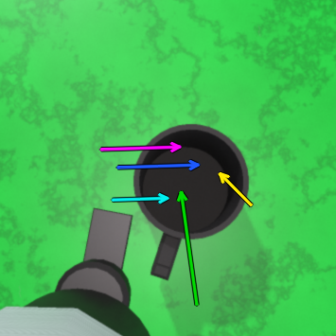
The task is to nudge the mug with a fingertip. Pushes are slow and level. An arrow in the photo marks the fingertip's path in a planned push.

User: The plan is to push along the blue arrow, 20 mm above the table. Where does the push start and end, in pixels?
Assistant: From (118, 167) to (197, 164)

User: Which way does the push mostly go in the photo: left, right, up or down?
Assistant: right

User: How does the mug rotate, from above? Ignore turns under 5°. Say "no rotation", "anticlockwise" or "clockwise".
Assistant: clockwise
